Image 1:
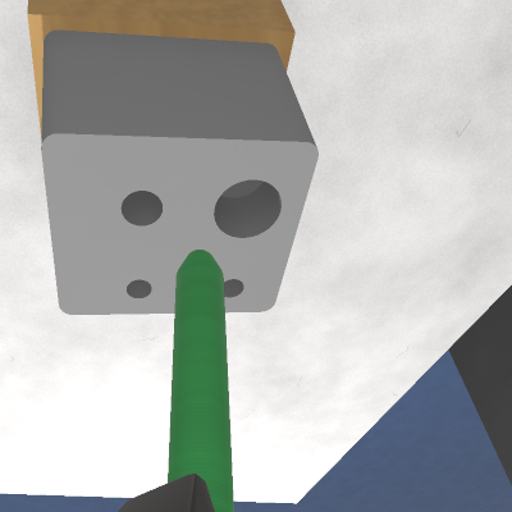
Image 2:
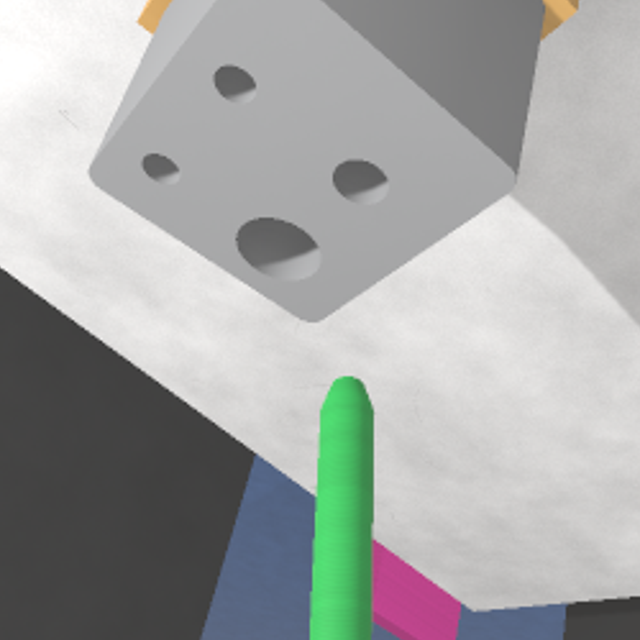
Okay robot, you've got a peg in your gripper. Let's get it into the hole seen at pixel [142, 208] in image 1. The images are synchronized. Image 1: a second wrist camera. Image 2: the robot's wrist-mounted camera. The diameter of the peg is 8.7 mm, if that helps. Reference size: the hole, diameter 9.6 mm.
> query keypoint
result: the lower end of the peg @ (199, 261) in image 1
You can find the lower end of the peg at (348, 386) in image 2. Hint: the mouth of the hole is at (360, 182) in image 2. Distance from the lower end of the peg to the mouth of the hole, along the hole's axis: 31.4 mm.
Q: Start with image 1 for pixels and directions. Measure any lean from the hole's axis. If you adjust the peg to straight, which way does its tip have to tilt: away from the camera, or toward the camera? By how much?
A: Toward the camera, 8.3 degrees

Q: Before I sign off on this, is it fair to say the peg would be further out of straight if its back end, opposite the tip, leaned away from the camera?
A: No

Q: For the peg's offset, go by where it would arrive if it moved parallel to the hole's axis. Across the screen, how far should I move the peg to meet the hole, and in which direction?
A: 10.1 mm to the left

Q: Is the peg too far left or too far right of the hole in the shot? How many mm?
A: Right, 10.1 mm

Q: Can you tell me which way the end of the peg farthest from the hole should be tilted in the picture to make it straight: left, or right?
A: Right

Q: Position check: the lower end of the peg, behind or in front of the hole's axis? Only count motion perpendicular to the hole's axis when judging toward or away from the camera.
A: in front

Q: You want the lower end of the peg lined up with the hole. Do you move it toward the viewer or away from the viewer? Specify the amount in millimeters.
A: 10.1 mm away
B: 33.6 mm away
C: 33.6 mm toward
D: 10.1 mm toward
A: A

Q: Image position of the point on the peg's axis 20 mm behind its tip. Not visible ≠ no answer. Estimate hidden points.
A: (199, 331)

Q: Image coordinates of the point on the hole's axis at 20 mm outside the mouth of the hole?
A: (149, 268)

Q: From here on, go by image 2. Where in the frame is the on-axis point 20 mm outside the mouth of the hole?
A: (335, 273)

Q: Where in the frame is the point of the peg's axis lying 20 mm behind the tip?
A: (344, 492)

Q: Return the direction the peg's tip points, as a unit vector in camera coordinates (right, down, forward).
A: [0.00, -0.86, 0.51]

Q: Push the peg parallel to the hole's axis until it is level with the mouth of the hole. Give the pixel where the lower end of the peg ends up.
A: (383, 244)

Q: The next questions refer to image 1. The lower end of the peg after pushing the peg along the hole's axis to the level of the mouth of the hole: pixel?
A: (180, 163)

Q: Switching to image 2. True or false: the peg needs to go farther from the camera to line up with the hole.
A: False

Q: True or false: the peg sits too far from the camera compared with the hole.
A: True
